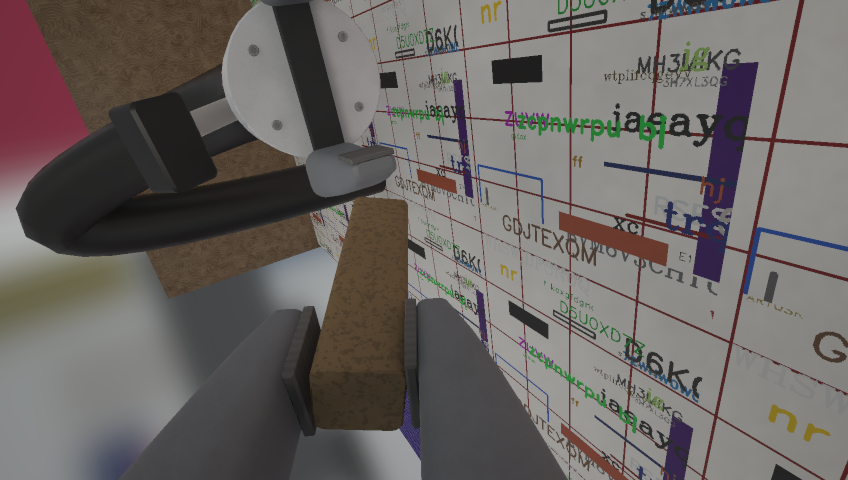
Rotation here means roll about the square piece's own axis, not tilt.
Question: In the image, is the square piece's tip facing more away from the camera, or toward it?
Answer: away

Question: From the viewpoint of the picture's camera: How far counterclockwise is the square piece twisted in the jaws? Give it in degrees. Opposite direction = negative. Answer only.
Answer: -9

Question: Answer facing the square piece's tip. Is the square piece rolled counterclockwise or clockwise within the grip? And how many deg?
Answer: counterclockwise, 9°

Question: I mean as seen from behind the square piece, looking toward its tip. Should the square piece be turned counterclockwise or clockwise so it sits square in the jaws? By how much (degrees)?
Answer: counterclockwise, 9°

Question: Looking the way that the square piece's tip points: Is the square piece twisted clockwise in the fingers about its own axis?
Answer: yes
